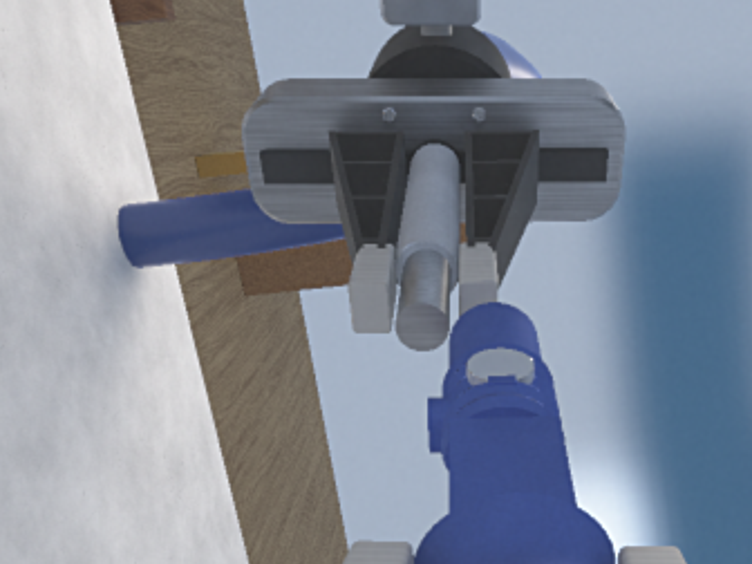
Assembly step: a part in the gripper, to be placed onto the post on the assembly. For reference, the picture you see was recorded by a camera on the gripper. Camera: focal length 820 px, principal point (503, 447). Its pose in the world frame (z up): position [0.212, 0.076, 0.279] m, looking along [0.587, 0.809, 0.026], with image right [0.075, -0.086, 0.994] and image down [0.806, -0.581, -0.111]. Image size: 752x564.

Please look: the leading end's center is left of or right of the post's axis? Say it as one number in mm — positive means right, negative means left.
18
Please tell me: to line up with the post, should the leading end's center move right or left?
left
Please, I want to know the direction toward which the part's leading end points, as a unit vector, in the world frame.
[0.01, 1.00, 0.03]
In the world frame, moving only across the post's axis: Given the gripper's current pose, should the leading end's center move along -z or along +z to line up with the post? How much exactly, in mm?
18 mm -z
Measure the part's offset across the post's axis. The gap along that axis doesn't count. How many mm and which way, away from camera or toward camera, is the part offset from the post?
4 mm away from the camera.
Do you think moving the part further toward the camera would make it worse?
No
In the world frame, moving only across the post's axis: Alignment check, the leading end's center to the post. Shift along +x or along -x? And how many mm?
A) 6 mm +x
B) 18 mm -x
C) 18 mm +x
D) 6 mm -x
D
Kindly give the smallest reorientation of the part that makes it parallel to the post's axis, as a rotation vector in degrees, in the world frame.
[1, 0, 0]
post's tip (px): (422, 327)
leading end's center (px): (493, 342)
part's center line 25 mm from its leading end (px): (498, 393)
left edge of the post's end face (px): (394, 327)
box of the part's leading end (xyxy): [449, 302, 537, 380]
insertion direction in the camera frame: [-0.04, -0.59, 0.81]
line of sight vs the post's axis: 28°
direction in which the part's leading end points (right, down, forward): [-0.05, -0.58, 0.81]
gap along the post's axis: 0 mm
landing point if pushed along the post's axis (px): (493, 341)
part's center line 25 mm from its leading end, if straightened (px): (496, 394)
